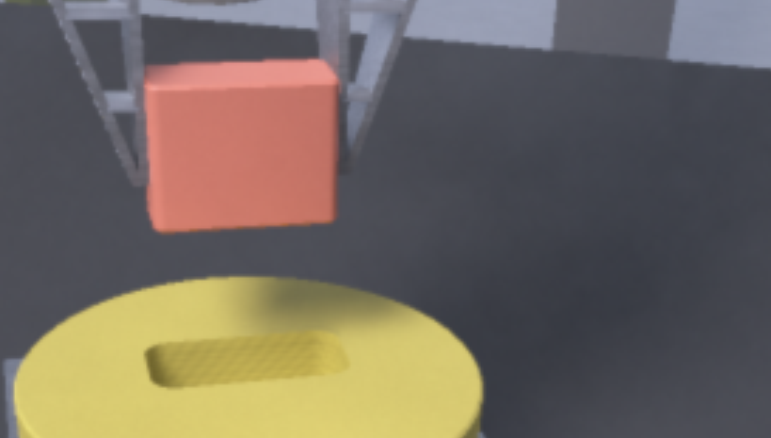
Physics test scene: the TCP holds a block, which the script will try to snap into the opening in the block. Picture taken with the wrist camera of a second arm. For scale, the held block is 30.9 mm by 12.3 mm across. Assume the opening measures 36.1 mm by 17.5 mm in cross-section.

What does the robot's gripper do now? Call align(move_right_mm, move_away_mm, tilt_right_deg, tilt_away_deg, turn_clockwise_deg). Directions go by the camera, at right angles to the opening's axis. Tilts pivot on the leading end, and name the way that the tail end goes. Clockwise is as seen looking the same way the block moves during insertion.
align(0.3, -0.3, 0, 0, 0)
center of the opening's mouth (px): [247, 358]
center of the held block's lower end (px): [242, 215]
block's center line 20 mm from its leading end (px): [240, 97]
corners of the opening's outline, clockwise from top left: [141, 344], [334, 328], [355, 372], [152, 390]
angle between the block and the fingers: 11 deg
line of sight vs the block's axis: 68 deg
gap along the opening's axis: 0.027 m
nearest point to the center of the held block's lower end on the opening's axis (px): [244, 215]
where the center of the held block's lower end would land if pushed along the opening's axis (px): [245, 357]
